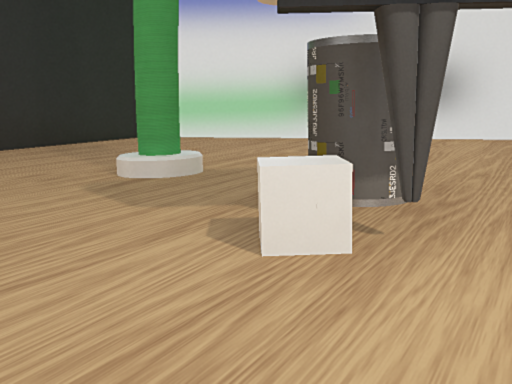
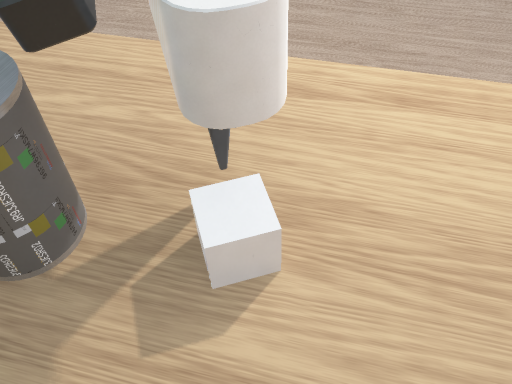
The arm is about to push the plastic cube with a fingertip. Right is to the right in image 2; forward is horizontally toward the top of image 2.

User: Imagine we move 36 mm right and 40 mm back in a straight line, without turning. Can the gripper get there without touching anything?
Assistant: No.
